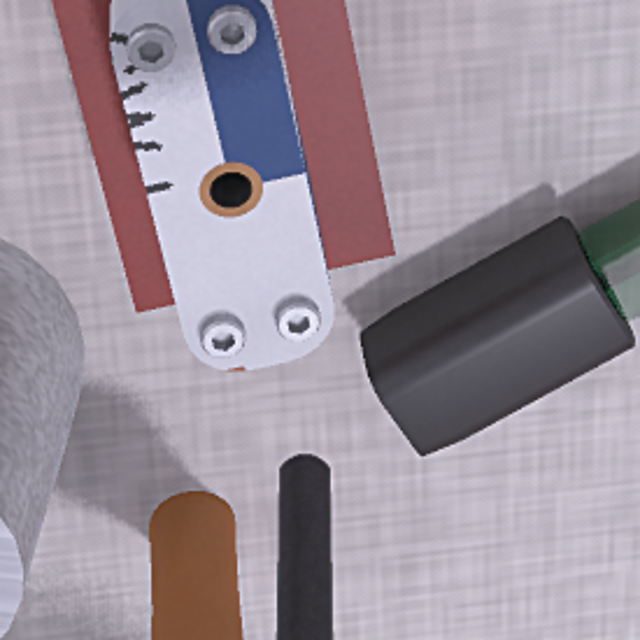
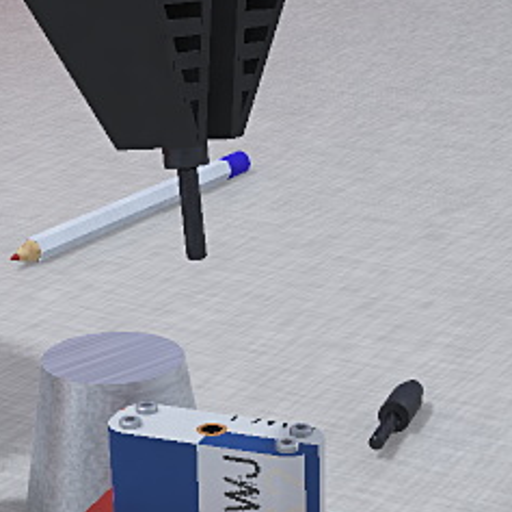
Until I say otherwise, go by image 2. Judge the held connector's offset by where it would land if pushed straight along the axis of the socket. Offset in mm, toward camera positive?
3.0 mm
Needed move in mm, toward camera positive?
-3.0 mm
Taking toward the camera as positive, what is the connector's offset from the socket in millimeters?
3.0 mm
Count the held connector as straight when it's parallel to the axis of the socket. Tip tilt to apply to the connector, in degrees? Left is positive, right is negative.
+4.3°
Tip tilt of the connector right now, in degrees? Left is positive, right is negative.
-4.3°
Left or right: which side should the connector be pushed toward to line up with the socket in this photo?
right
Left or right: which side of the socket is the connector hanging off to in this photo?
left
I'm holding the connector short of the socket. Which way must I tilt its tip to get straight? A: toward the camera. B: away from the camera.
B
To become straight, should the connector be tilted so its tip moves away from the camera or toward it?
It should be tilted so its tip moves away from the camera.
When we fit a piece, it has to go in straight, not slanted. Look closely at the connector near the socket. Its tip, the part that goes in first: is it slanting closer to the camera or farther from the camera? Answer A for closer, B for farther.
A
